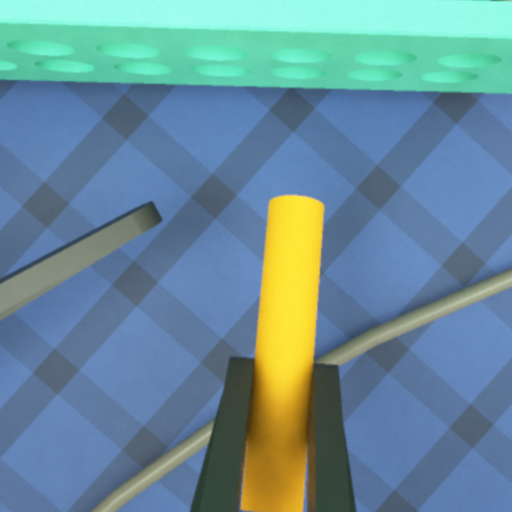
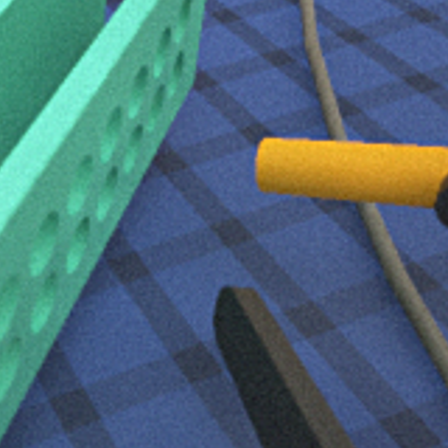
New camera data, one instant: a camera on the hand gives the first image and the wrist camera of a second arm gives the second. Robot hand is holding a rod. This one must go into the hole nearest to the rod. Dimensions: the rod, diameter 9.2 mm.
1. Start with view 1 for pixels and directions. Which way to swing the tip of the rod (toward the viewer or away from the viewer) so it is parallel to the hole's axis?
Toward

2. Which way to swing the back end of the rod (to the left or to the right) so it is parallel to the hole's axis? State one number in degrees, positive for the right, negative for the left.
3.4

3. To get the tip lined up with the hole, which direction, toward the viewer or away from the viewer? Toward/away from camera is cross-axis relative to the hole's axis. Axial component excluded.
Away

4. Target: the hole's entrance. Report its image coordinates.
x=298, y=72

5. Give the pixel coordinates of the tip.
x=296, y=205

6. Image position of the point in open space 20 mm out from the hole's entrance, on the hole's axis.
x=296, y=189

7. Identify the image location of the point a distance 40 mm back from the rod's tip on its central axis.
x=276, y=454

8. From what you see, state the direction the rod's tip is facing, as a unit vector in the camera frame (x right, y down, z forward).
[0.07, -0.95, 0.29]

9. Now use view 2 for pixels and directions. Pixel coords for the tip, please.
x=265, y=165

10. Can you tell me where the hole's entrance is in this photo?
x=133, y=148

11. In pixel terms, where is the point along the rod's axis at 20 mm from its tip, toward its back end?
x=398, y=175

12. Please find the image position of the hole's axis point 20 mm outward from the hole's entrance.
x=243, y=179

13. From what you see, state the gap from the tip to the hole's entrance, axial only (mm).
22.9 mm

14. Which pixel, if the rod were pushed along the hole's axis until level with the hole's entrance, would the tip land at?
x=134, y=130

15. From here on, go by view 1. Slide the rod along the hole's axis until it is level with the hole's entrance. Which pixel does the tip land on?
x=299, y=67
